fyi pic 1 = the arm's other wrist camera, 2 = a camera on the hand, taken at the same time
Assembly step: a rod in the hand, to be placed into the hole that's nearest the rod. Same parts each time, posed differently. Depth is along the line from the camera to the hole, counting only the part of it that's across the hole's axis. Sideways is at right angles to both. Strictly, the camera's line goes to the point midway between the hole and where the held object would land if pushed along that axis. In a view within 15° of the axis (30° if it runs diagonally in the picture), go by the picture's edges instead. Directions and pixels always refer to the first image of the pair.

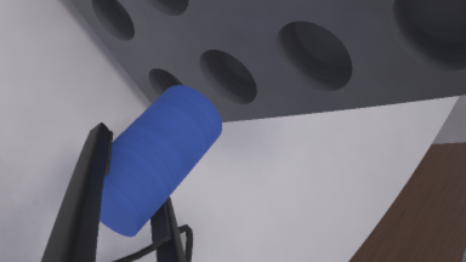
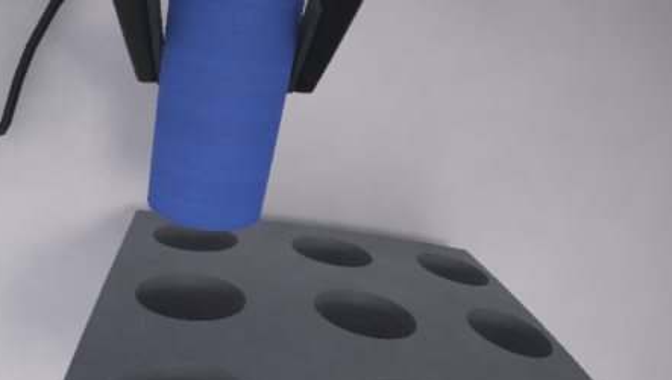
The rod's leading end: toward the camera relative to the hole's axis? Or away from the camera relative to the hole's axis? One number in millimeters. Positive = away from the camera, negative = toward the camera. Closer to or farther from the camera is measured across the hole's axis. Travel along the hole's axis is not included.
-2.6
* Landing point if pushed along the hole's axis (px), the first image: x=228, y=74
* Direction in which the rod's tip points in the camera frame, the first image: [0.61, -0.55, 0.58]
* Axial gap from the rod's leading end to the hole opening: 29.2 mm

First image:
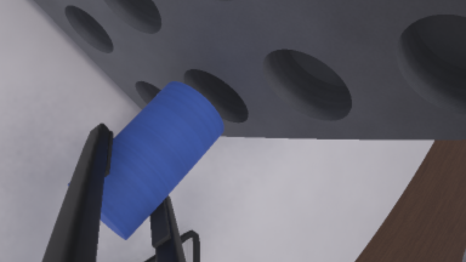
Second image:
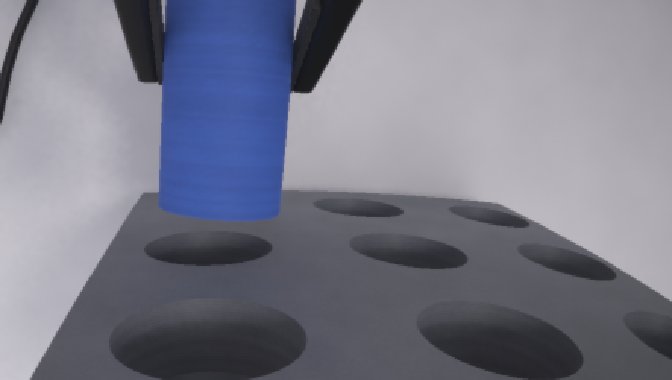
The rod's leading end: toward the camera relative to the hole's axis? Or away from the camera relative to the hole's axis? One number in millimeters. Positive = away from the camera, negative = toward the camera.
+1.3
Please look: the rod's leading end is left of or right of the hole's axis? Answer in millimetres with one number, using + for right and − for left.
-3.9
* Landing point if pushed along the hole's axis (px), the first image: x=207, y=92
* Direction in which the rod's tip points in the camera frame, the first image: [0.67, -0.65, 0.36]
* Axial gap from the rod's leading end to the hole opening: 10.0 mm

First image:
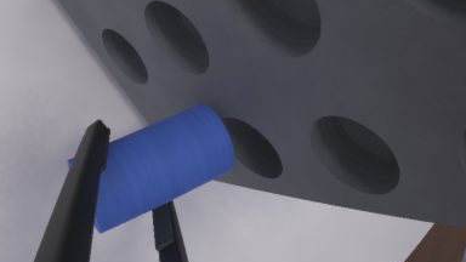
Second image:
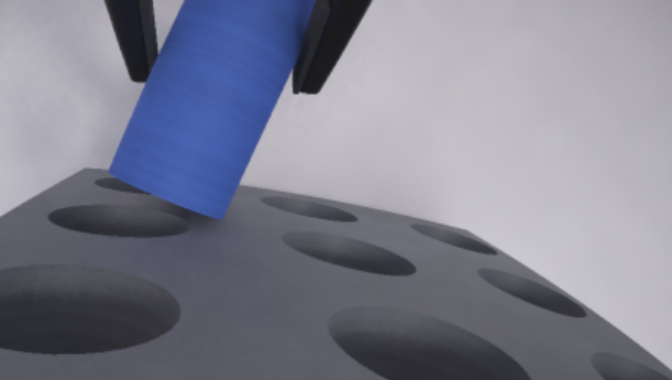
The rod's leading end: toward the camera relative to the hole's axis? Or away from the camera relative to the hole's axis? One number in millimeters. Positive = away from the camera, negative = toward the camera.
+8.1
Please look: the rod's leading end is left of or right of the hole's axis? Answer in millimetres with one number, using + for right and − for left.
-14.4
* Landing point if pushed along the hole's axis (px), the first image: x=220, y=130
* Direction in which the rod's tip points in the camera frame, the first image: [0.88, -0.35, 0.31]
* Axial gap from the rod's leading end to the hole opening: 4.8 mm

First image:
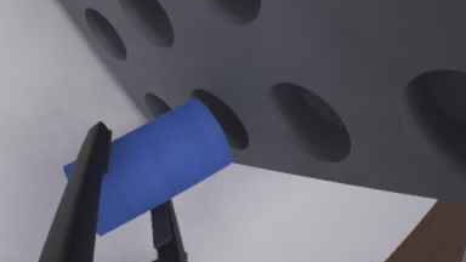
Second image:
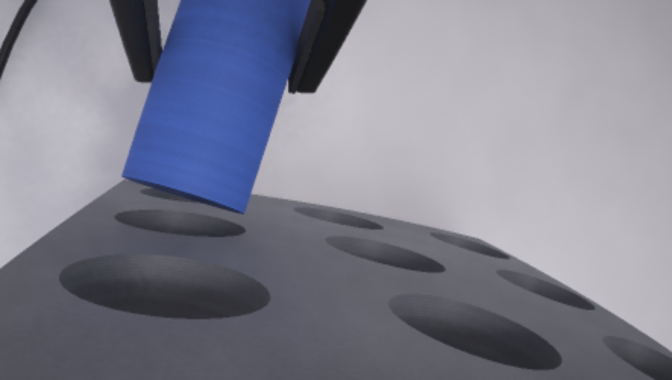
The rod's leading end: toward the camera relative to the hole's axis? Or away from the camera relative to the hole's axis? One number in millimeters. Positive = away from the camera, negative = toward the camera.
-2.8
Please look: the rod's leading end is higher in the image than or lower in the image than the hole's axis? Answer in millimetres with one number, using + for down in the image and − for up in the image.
+1.2
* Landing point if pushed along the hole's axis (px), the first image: x=222, y=120
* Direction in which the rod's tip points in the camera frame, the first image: [0.88, -0.45, 0.18]
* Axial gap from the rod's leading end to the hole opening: 7.4 mm

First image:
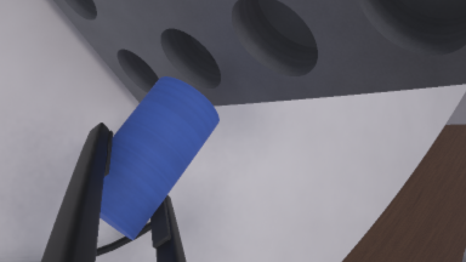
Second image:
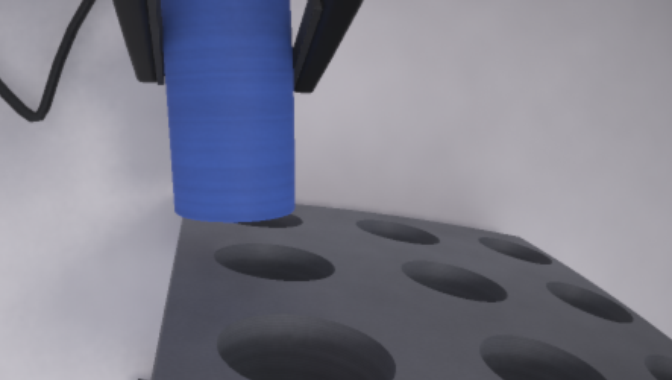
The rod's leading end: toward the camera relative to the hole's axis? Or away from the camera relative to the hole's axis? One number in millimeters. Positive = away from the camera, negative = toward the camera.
+2.3
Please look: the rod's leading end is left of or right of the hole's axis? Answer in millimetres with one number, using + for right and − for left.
+12.1
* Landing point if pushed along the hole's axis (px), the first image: x=208, y=80
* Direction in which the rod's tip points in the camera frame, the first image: [0.59, -0.72, 0.35]
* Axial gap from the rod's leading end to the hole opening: 14.2 mm
